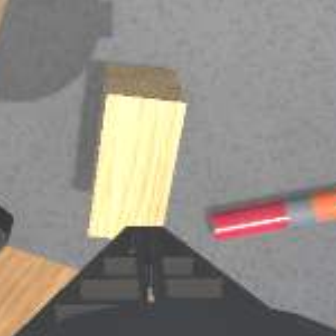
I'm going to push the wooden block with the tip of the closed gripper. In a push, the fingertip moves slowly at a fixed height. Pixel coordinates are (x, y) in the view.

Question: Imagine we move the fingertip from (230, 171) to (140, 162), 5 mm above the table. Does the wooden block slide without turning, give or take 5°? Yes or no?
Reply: No

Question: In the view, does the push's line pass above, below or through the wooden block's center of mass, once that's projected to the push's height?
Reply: Below it

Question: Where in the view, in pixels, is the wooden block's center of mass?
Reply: (132, 151)

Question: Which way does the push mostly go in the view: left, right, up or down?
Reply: left
